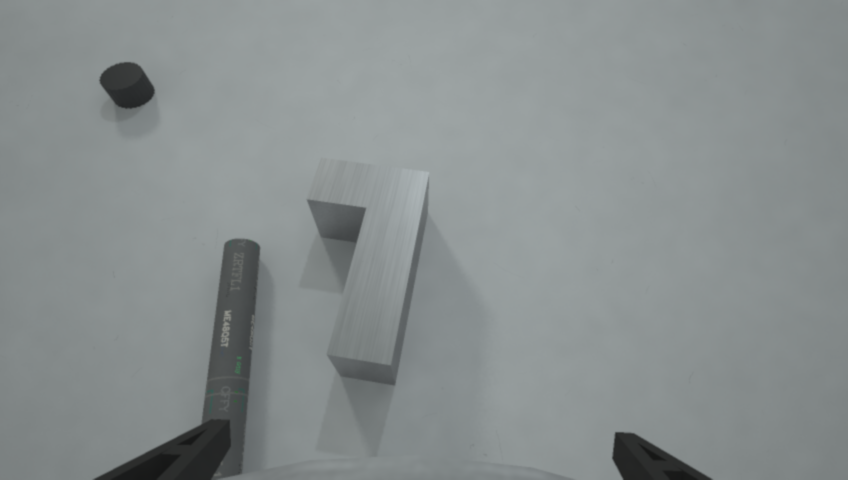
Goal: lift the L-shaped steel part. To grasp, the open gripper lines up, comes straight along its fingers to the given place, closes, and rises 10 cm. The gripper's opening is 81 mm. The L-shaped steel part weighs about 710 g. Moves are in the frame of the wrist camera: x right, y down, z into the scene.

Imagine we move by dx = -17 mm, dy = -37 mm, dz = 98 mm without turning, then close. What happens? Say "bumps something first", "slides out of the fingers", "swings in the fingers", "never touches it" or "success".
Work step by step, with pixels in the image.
Open fingertips: [288, 250] and [476, 255]
Their height above the table: 25 mm
Way in: clear.
The fingers overlap it by 13 mm from their tips.
Width at the pads: 25 mm
Once gripped, the pads press on it about 10° from head-on.
Weight: about 710 g
Center of mass: [376, 253]
The pads can hold that.
Answer: success

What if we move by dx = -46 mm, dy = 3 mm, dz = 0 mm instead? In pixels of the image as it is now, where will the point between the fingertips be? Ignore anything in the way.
[201, 455]

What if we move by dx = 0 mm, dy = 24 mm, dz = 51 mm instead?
[422, 444]

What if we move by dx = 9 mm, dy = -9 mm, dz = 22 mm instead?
[457, 365]

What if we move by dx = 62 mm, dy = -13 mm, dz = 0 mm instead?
[714, 379]
